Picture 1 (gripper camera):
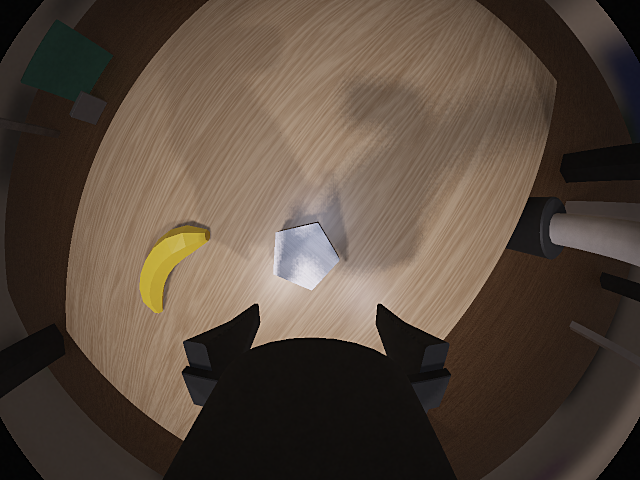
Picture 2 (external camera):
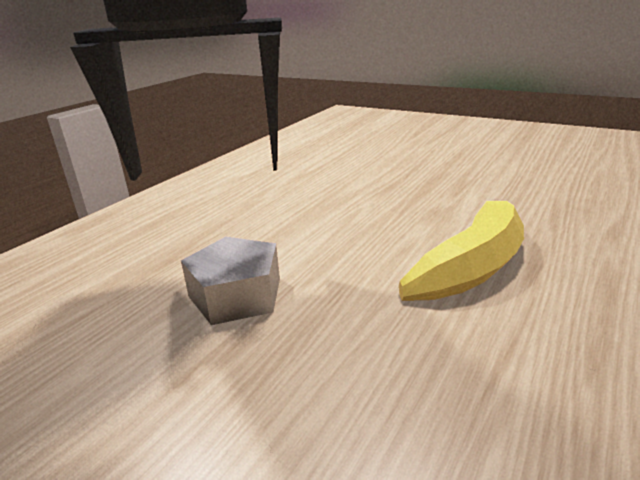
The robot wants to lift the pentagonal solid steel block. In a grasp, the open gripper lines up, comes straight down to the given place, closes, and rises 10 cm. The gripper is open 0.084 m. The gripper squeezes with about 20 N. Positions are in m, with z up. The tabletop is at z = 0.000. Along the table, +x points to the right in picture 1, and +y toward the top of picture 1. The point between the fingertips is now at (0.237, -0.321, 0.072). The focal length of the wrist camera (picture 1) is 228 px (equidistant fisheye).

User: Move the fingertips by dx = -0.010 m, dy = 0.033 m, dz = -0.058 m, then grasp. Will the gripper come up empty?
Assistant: No

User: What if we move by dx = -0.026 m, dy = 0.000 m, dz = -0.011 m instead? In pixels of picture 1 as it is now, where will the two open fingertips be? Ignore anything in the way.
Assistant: (231, 305) and (338, 308)

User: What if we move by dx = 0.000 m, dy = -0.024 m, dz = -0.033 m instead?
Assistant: (271, 322) and (365, 322)

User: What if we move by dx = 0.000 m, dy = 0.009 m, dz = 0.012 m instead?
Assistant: (253, 308) and (381, 309)

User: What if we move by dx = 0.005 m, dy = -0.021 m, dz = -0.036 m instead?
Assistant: (276, 317) and (370, 317)

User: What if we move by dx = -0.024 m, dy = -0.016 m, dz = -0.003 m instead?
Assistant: (233, 327) and (342, 331)
